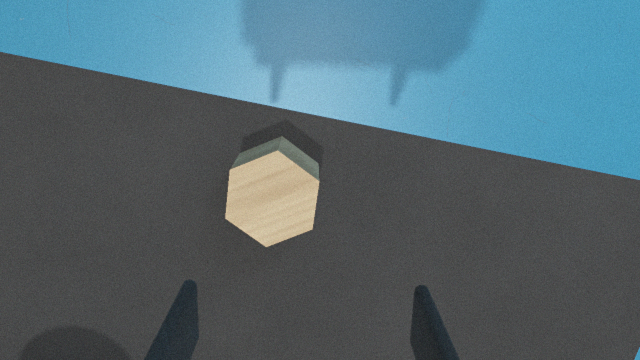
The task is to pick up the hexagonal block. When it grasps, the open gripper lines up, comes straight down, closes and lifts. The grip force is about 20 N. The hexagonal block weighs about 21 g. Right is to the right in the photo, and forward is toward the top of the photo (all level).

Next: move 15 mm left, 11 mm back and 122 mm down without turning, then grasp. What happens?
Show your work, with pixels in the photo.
Open fingertips: (223, 191) and (327, 194)
Their height above the table: 10 mm
Way in: clear.
The fingers overlap it by 20 mm from their tips.
Width at the pads: 37 mm
Once gripped, the pads press on it head-on.
Weight: about 21 g
Center of mass: (274, 189), 3 mm horizontally from the middle of where it's gripped
The pads can hold that.
Answer: It's held firmly, and lifts cleanly.

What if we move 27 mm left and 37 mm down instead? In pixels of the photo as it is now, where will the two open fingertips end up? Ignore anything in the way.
(132, 244) and (296, 248)

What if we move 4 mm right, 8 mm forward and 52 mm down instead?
(244, 200) and (394, 204)
